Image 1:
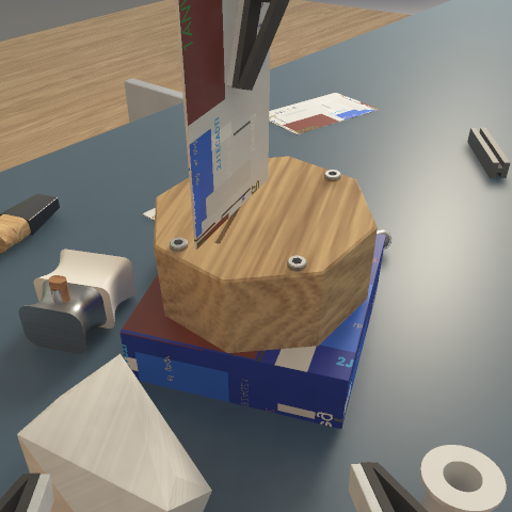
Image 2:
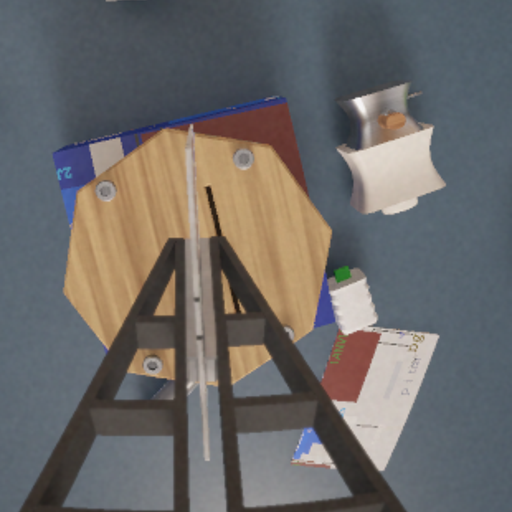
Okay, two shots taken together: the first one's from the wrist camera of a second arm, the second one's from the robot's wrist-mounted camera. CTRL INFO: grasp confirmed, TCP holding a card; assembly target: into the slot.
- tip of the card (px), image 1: [234, 211]
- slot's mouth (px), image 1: [239, 203]
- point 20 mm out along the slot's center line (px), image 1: [237, 158]
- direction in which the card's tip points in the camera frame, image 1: [0.06, 0.75, 0.66]
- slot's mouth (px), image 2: [227, 267]
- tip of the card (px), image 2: [196, 213]
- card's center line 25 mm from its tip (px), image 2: [197, 232]
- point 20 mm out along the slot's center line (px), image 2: [231, 283]
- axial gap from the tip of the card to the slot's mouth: 10.2 mm
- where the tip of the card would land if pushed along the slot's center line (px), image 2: [196, 209]
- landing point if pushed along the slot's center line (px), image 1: [235, 234]

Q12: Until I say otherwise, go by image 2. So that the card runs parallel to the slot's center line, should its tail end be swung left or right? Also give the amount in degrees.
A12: 0°

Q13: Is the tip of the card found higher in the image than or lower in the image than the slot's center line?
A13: higher

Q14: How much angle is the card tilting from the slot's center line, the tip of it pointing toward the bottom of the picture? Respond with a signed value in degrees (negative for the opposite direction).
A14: -2

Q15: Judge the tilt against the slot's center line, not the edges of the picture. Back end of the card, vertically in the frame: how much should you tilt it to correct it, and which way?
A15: 2°, up

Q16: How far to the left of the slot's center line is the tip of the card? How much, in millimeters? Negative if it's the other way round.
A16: +9.9

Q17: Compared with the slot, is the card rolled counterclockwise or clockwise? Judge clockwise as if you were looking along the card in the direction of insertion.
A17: clockwise

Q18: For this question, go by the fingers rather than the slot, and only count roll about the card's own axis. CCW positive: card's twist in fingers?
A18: +2°

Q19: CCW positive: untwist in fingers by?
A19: -2°

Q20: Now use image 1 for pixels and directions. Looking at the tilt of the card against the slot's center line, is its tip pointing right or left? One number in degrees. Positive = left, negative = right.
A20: +1
